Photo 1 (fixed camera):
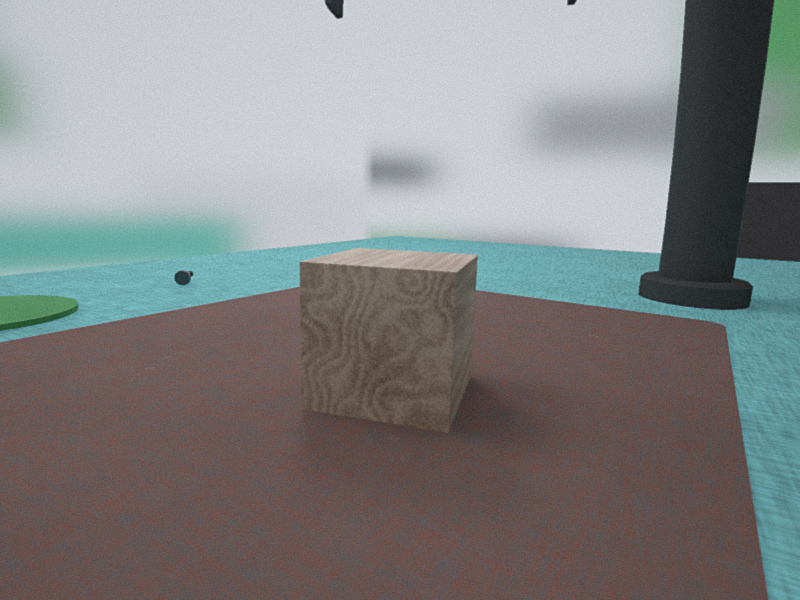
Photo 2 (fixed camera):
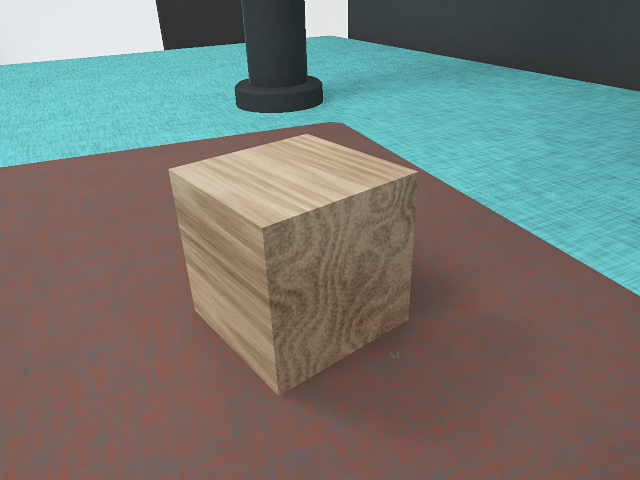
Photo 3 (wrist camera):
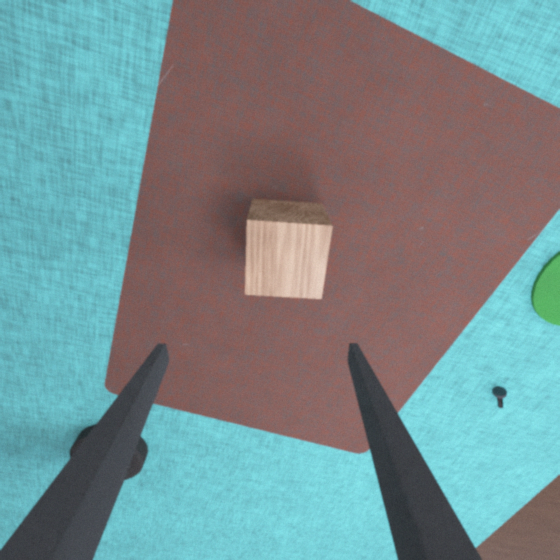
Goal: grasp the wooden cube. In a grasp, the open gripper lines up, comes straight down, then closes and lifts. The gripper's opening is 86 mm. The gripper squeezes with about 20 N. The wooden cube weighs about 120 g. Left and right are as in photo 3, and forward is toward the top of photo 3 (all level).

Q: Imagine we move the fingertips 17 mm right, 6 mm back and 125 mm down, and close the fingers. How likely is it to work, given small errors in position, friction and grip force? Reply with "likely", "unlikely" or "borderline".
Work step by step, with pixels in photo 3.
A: Open fingertips: [234, 256] and [338, 256]
Their height above the table: 28 mm
Way in: clear.
The fingers overlap it by 31 mm from their tips.
Width at the pads: 59 mm
Once gripped, the pads press on it head-on.
Weight: about 120 g
Center of mass: [285, 246], 9 mm horizontally from the middle of where it's gripped
The pads can hold that.
Answer: likely

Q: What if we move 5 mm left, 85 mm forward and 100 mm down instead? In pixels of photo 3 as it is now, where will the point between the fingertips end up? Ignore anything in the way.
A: [254, 140]

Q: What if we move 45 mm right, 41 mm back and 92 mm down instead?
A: [322, 314]

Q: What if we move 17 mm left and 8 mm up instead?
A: [219, 362]

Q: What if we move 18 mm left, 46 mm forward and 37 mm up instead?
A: [190, 313]
